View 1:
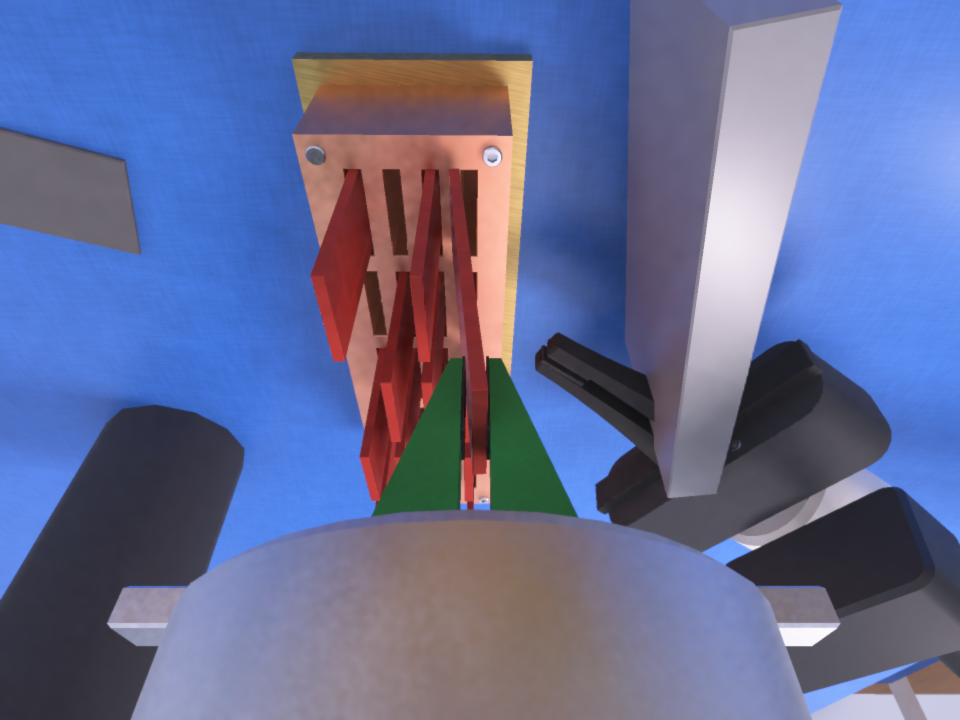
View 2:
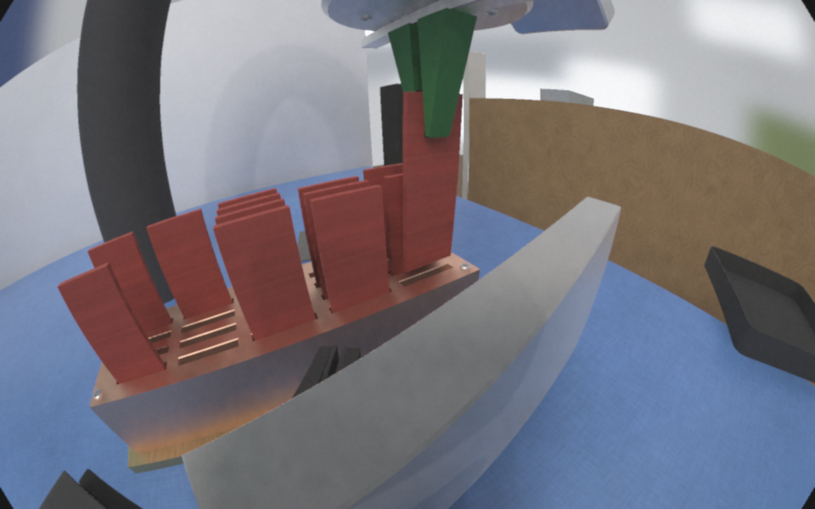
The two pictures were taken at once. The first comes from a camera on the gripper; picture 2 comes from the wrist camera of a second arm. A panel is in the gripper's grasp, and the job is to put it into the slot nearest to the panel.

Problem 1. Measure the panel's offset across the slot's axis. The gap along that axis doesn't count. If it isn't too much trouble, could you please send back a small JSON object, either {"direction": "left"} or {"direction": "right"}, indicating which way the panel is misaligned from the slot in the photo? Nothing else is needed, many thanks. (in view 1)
{"direction": "left"}
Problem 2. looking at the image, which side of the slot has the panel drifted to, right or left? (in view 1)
left
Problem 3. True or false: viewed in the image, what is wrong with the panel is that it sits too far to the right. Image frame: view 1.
False
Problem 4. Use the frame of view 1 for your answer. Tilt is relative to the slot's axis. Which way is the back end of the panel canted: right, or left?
It's canted right.
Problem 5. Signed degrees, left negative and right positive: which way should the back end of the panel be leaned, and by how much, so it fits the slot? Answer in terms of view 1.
-5°
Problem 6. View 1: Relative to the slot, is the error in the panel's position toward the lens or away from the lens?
Toward the lens
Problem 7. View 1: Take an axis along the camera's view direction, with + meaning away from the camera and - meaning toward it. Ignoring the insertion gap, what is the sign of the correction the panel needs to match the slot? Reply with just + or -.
+
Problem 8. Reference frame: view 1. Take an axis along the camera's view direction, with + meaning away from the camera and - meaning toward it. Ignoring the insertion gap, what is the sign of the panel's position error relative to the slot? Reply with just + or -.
-
